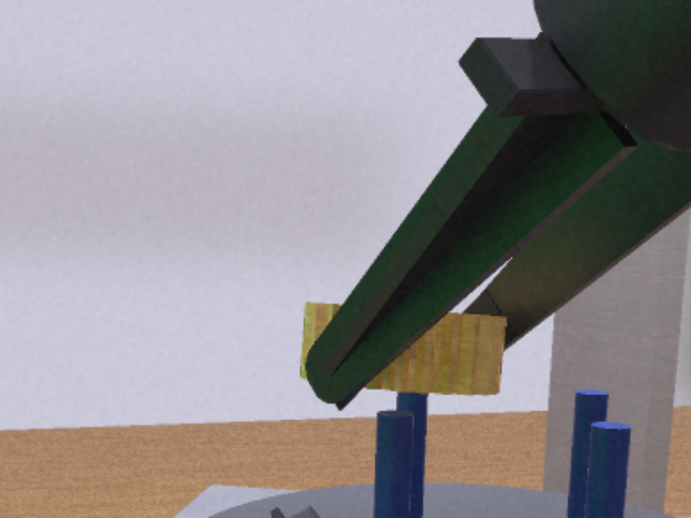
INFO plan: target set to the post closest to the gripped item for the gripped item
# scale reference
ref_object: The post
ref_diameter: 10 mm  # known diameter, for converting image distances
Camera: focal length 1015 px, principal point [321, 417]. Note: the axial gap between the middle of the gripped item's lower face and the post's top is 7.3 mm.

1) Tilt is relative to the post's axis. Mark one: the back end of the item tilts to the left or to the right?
right
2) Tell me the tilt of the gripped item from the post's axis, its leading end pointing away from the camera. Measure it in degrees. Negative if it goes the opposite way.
-4.8
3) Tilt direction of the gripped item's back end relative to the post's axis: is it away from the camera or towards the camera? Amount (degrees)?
Away, 4.8 deg
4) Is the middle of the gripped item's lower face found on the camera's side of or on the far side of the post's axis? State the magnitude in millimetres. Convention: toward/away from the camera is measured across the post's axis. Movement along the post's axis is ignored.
Can't tell exactly from this view: somewhere between 2.0 mm to the camera's side and 10.0 mm to the far side. I'd look again from closer, or from another side.
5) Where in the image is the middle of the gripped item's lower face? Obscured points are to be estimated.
[398, 384]
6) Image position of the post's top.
[395, 413]
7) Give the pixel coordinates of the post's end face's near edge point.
[395, 416]
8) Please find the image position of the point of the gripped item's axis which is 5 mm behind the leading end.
[400, 366]
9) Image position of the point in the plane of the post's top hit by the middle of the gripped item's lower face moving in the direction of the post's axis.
[397, 411]
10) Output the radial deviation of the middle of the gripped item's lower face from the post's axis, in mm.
3.9 mm
